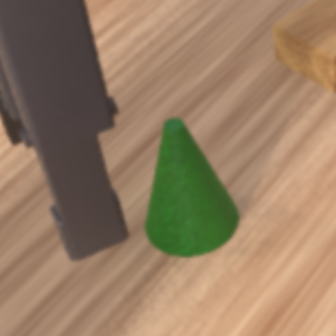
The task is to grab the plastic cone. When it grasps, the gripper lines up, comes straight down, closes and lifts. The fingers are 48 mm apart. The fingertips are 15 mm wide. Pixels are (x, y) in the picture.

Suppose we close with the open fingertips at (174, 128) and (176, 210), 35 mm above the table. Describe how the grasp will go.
It's held firmly, and lifts cleanly.
